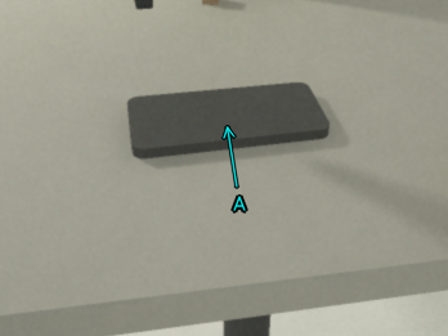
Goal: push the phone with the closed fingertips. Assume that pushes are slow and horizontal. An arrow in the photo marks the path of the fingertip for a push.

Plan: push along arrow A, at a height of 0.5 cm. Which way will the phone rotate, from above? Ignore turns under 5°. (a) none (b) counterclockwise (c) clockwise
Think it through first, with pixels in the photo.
The push goes from (236, 186) to (227, 127).
In the photo, it goes mostly up.
The center of mass is at (227, 117).
The push's line passes through the center of mass.
Pushing up, through the center of mass, slides it with almost no turn.
Answer: a
